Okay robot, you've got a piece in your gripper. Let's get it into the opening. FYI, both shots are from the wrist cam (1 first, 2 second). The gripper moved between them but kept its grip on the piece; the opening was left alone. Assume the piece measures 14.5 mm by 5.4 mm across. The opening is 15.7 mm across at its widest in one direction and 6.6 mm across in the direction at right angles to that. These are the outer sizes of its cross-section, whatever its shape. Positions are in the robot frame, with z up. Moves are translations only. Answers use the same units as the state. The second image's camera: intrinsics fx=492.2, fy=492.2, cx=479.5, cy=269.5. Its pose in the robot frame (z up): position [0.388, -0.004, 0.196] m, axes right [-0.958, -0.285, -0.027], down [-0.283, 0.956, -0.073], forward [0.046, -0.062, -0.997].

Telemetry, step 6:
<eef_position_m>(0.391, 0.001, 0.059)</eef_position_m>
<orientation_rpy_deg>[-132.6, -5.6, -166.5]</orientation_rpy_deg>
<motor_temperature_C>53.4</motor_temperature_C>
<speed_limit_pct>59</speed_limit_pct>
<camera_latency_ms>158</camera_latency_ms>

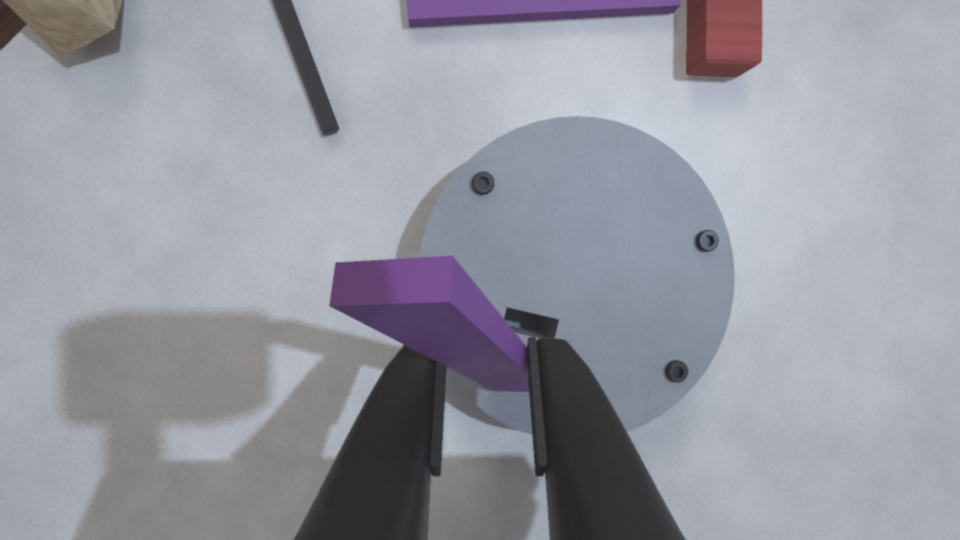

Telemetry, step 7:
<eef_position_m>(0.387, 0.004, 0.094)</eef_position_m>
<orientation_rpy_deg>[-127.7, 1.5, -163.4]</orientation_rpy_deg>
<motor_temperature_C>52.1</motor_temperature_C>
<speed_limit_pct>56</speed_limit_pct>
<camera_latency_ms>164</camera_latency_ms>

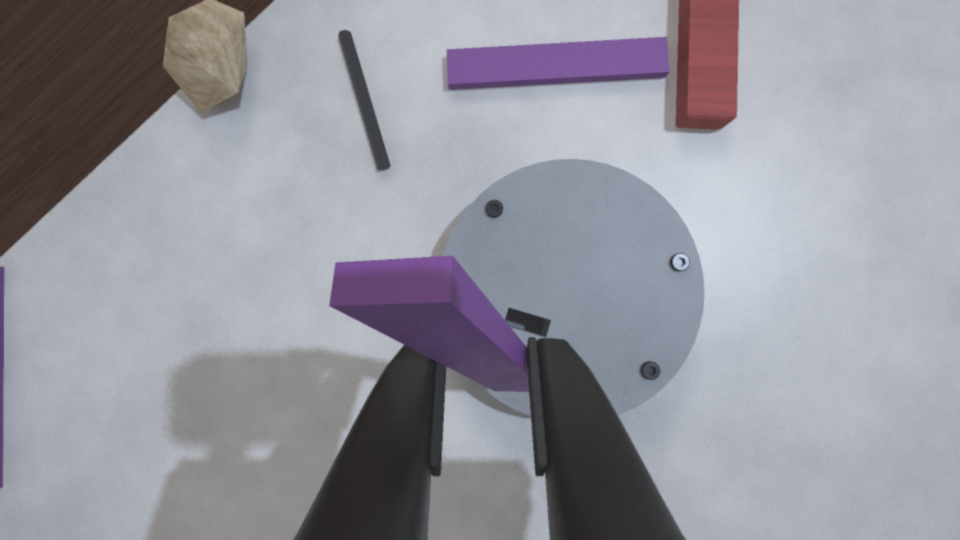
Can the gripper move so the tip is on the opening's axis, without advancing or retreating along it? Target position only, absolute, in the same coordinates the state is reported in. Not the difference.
(0.387, -0.012, 0.094)
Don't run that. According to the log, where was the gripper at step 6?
(0.391, 0.001, 0.059)
